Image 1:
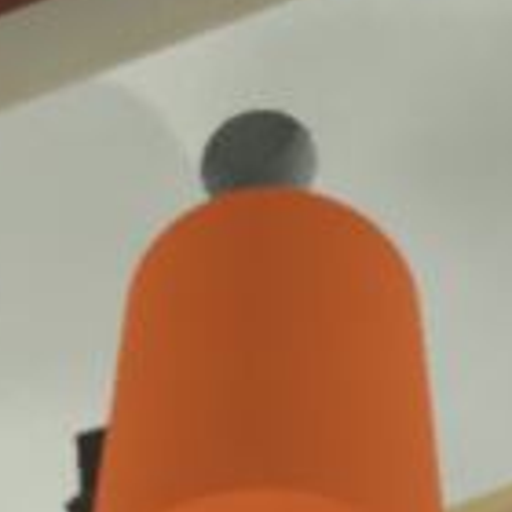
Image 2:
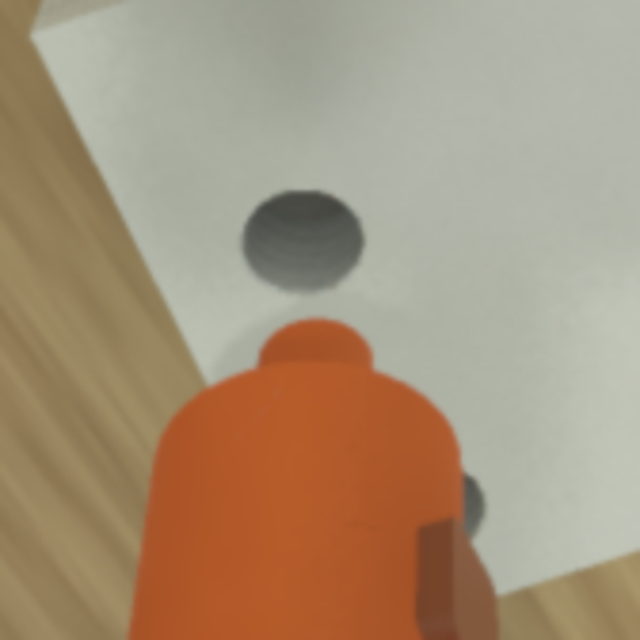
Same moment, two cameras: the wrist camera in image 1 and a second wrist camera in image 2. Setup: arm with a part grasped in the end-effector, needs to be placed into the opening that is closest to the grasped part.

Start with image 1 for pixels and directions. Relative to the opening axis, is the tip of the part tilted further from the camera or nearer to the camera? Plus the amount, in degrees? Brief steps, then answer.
Tip at (274, 260)
30 mm back along its center line: (270, 456)
If it were straight, that would be at (341, 455)
The difference has a component of 20.3 px nearer to the camera
At about 11.96 px/mm, that's 20.3 / 11.96 = 1.7 mm
Its back end leans asin(1.7 / 30) = 3° that way, so its tip points further from the camera
Answer: 3° further
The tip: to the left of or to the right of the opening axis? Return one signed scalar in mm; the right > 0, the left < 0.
-1.6
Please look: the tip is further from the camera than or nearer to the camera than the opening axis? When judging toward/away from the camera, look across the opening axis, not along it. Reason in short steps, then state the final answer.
Image 1: tip at (274, 260), opening at (260, 167)
Image 2: tip at (316, 357), opening at (302, 243)
Let g be the gap along the axis, d the offset away from image 1's camera, and s the offset to the right in image 1
s ≈ -1.6 mm
In image 1 it looks 7.4 mm out along the axis: 0.43 g + 0.9 d + 0.01 s = 7.4
In image 2 it looks 8.8 mm out along the axis: 0.57 g - 0.36 d - 0.74 s = 8.8
Solving: g = 14.3 mm, d = 1.4 mm
Answer: Further
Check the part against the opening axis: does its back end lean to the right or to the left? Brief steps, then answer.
Tip at (274, 260)
30 mm back along its center line: (270, 456)
If it were straight, that would be at (341, 455)
The difference has a component of 67.1 px to the left
At about 14.4 px/mm, that's 67.1 / 14.4 = 4.7 mm
Its back end leans asin(4.7 / 30) = 9° that way, so its tip points to the right
Answer: Left
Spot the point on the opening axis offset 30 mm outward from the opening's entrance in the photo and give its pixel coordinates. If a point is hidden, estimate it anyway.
(320, 332)
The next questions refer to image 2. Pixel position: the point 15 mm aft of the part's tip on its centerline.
(306, 514)
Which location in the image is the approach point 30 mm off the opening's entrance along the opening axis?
(277, 486)
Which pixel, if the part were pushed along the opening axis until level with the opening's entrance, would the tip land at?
(325, 251)
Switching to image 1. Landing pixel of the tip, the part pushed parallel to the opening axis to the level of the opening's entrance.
(248, 187)
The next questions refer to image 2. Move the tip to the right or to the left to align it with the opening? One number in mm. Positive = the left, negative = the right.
2.0
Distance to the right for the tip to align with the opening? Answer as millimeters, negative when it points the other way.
-2.0
